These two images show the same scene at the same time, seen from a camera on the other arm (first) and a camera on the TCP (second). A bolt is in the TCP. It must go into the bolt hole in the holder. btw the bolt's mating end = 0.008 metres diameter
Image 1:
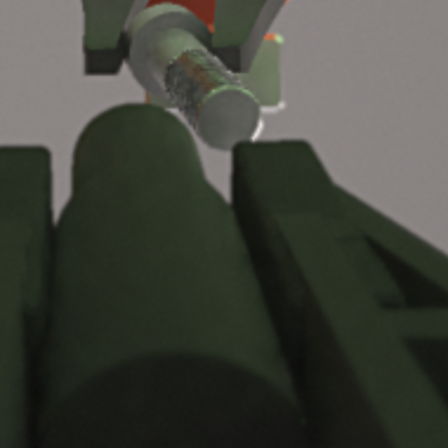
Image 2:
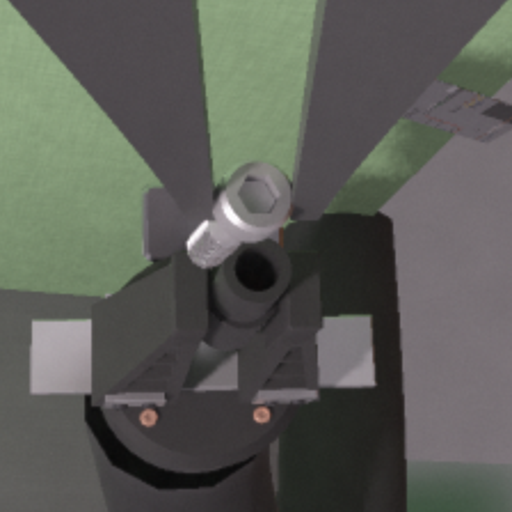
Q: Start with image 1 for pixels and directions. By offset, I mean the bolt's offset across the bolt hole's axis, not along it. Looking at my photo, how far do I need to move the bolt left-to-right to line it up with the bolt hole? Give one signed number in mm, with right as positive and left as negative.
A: -11.2 mm
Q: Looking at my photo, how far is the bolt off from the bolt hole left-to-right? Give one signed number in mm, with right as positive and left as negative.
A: +11.2 mm
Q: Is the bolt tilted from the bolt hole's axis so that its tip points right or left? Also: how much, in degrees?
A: Right, 7.2°
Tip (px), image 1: x=229, y=119
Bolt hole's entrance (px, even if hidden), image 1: x=135, y=163
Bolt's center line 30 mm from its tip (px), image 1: x=175, y=58
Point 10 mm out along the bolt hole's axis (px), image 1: x=132, y=135
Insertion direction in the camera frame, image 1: [0.01, 0.25, -0.97]
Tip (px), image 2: x=206, y=248
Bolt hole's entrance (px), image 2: x=257, y=268
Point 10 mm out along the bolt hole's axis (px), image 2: x=264, y=257
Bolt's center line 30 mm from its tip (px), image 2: x=245, y=208
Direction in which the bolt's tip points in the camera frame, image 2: [-0.26, 0.26, 0.93]
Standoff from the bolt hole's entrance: 6.9 mm
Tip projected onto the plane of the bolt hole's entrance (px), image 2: x=203, y=256
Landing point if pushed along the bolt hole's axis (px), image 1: x=237, y=138
